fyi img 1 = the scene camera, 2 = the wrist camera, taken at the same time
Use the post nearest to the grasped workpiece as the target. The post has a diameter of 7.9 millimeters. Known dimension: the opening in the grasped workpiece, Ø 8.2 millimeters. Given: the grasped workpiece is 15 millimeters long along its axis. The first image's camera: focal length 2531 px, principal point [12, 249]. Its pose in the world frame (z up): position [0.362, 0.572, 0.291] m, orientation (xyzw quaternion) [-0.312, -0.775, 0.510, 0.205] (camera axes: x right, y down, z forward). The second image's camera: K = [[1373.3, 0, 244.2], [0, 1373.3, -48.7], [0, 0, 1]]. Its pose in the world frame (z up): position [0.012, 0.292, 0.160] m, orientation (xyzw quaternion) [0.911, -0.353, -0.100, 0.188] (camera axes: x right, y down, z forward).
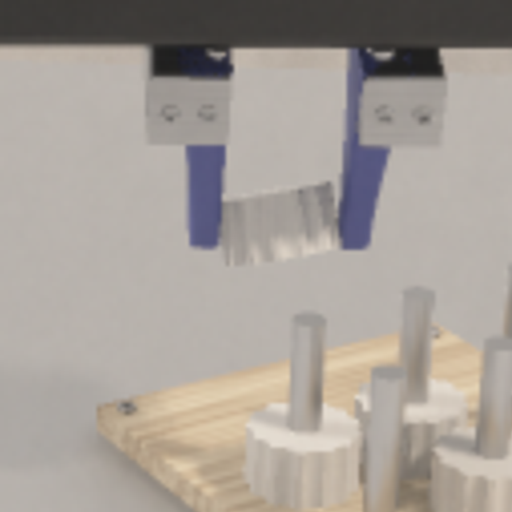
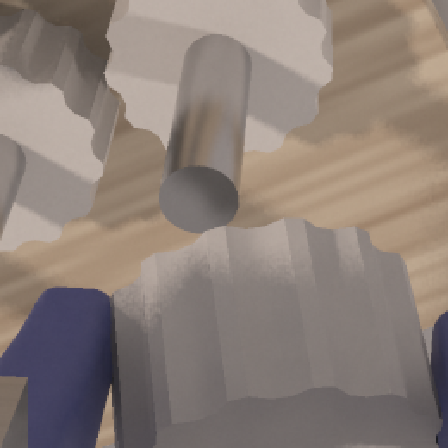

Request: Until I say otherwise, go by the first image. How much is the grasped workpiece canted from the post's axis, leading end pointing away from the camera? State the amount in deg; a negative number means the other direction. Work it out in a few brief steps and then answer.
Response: If it were straight, the grasped workpiece would be seen about 67° from end-on
It's seen about 86° from end-on
Its rear end leans 86 - 67 = 19° away from the camera, so its leading end points towards the camera
=> -19
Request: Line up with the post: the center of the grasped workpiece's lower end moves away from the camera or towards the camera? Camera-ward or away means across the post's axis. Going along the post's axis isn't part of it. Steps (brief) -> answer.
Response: The first image: leading end at [284, 255], post at [309, 319]
The second image: leading end at [259, 306], post at [198, 199]
Let g be the gap along the axis, d the offset away from the first image's camera, and s the offset to the right in the first image
s ≈ -6.5 mm
In the first image it looks 14.2 mm out along the axis: 0.91 g + 0.42 d = 14.2
In the second image it looks 8.3 mm out along the axis: 0.57 g + 0.82 d - 0.01 s = 8.3
Solving: g = 16.2 mm, d = -1.2 mm
=> Away
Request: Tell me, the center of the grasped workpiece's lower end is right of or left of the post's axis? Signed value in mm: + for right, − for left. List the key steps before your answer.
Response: Leading end at [284, 255], post at [309, 319]
Gap along the axis ≈ 16.2 mm
Pushed straight on, it lands at [281, 320]
Its miss has a component of 28.6 px left
Scale that way ≈ 4.43 px/mm
Offset = 28.6 / 4.43 = 6.5 mm
=> -6.5
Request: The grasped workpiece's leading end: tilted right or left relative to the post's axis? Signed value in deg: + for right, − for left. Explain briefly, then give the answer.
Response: Leading end at [284, 255]
10 mm back along its center line: [276, 211]
If it were straight, that would be at [286, 214]
The difference has a component of 9.9 px left
At about 4.49 px/mm, that's 9.9 / 4.49 = 2.2 mm
Its rear end leans asin(2.2 / 10) = 13° that way, so its leading end points right
=> 13
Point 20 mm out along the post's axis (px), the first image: [313, 239]
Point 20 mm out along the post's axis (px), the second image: [179, 336]
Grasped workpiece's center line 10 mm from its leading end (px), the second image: [275, 414]
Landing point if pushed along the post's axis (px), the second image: [265, 198]
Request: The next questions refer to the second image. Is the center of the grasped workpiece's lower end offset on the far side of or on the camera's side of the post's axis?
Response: Camera's side
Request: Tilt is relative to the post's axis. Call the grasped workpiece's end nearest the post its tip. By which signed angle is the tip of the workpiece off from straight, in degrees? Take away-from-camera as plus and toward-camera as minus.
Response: -20°
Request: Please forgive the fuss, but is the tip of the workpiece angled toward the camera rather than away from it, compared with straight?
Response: Yes
